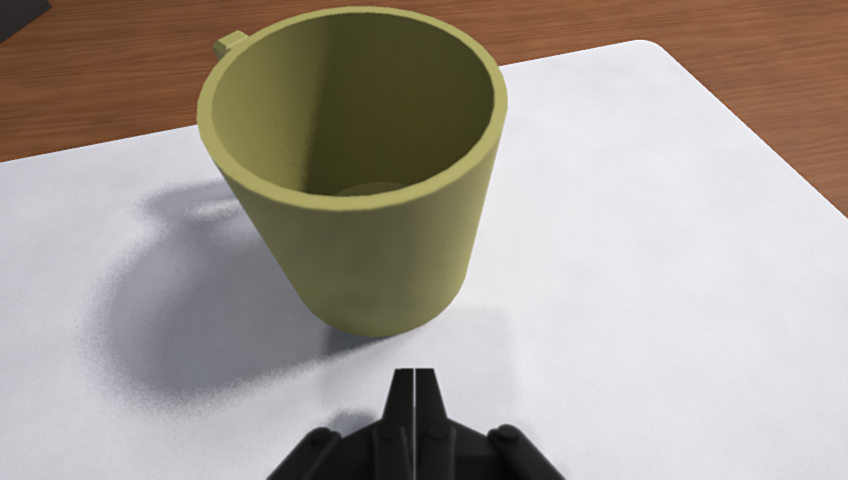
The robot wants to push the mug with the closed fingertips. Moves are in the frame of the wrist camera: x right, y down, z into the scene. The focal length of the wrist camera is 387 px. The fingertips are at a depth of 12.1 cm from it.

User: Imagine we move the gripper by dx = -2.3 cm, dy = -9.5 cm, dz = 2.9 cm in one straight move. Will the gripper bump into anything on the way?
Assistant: Yes.

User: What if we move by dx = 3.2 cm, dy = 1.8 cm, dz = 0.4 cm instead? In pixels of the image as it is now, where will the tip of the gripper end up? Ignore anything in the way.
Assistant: [514, 438]

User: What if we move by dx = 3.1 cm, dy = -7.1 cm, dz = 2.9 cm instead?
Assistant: [497, 176]

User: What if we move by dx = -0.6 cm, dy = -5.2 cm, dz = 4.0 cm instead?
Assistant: [402, 225]
